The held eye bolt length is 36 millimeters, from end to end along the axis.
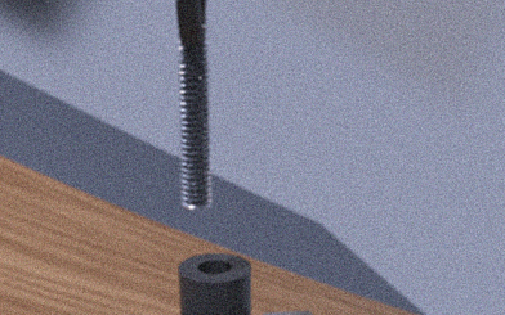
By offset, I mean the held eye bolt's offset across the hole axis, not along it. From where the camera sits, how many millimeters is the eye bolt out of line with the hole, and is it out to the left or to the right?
2.2 mm, to the left
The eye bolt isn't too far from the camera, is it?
No, it isn't.
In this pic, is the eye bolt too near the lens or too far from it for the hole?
Too near
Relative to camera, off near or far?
Near
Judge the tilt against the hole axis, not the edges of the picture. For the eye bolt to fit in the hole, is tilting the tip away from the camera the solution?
No
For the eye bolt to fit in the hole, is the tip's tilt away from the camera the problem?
Yes
